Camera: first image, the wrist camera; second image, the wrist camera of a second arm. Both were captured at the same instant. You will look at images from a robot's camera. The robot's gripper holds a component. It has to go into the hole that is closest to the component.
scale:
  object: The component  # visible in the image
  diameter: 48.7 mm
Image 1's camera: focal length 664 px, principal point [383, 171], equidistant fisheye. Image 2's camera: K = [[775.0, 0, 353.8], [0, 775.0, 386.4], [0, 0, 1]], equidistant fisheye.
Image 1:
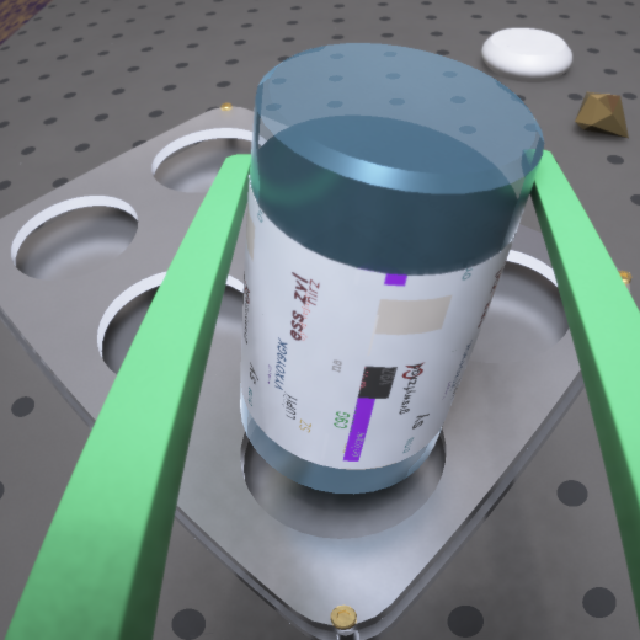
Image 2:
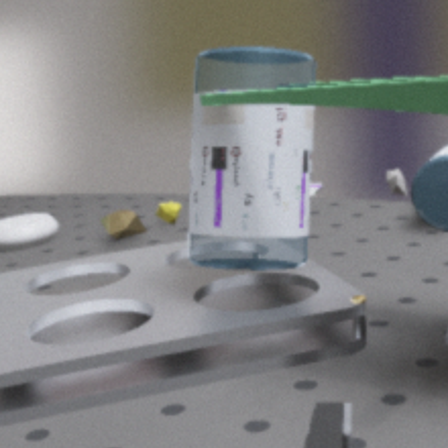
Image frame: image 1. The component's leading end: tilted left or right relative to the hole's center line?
left

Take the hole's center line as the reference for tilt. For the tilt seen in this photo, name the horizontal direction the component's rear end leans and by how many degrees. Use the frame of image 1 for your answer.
Right, 11°

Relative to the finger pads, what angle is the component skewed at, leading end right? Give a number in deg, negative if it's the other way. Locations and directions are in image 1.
-11

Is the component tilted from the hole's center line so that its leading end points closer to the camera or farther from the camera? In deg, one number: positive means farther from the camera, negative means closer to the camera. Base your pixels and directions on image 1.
2

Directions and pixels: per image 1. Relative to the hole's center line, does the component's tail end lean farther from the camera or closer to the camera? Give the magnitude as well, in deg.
closer, 2°
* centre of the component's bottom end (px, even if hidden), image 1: [340, 411]
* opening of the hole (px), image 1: [342, 447]
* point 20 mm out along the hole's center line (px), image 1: [336, 401]
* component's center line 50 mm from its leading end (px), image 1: [371, 260]
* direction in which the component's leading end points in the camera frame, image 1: [-0.16, 0.83, 0.54]
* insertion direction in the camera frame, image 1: [0.02, 0.84, 0.54]
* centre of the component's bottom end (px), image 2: [247, 263]
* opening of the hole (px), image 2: [256, 290]
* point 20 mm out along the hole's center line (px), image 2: [252, 243]
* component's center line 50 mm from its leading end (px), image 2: [252, 142]
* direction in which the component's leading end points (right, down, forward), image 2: [-0.05, 0.96, 0.26]
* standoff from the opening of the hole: 11.1 mm
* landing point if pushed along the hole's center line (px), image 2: [249, 289]
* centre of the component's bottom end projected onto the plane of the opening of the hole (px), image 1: [343, 437]

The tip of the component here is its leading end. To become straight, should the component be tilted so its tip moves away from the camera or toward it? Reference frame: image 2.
It should be tilted so its tip moves away from the camera.

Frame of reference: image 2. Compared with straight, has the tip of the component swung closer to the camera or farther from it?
closer

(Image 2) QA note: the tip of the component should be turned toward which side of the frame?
Right

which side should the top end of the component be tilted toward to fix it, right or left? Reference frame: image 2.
left

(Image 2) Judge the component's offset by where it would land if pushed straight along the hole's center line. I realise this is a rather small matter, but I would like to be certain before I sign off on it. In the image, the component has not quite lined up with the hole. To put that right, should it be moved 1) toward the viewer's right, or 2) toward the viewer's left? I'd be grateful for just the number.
1
